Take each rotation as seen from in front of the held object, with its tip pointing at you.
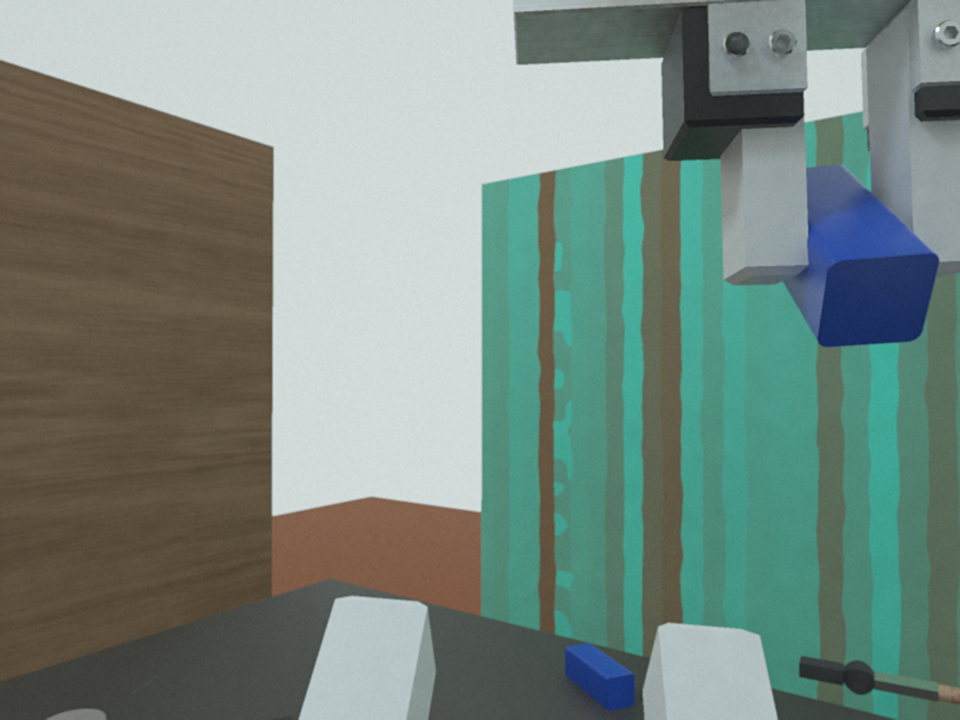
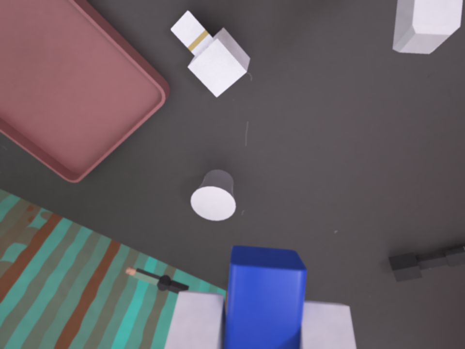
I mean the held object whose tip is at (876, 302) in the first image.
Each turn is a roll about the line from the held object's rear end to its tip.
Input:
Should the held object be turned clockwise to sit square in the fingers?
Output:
yes
